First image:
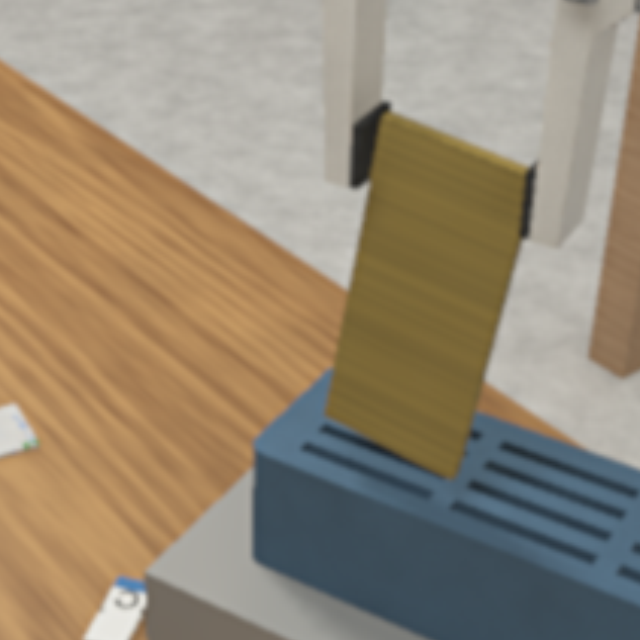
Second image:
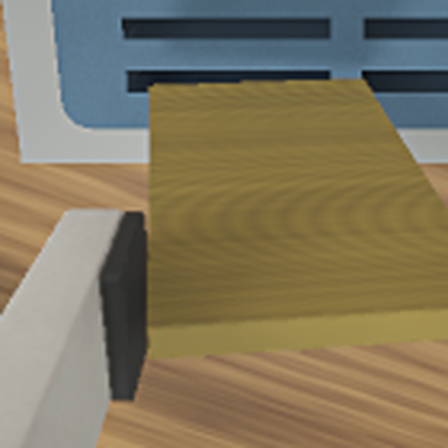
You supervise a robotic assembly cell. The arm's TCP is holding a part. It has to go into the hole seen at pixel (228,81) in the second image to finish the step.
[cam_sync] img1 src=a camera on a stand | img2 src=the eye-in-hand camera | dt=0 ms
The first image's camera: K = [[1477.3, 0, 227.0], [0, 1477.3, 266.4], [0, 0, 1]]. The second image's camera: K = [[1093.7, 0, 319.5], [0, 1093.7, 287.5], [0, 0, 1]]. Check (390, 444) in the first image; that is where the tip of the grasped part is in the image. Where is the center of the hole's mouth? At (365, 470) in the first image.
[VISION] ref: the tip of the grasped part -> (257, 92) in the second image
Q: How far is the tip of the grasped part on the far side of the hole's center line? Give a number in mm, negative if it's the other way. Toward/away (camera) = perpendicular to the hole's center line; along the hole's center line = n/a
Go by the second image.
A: -2.4

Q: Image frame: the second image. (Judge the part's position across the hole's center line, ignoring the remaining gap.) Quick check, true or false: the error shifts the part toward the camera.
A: True
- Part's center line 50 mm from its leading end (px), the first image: (426, 288)
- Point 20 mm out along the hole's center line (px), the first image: (370, 408)
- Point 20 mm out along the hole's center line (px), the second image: (219, 111)
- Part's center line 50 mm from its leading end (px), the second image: (288, 193)
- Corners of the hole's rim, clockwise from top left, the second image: (125, 70), (331, 70), (331, 92), (127, 92)
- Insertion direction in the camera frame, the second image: [0.00, -0.43, 0.90]
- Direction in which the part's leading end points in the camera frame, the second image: [-0.14, -0.44, 0.89]
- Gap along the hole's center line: 10.4 mm
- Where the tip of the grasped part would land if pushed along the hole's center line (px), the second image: (260, 77)
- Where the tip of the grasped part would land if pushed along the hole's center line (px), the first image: (387, 476)
